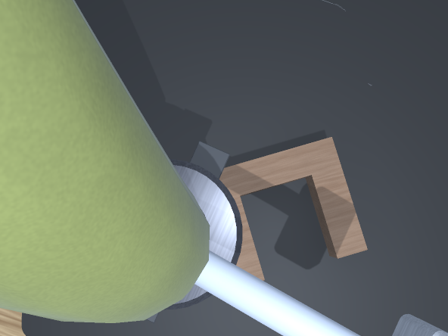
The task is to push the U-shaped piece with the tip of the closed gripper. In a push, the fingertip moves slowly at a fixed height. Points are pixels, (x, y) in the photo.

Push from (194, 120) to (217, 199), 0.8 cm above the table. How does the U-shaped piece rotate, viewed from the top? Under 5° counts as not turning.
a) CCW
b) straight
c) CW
a
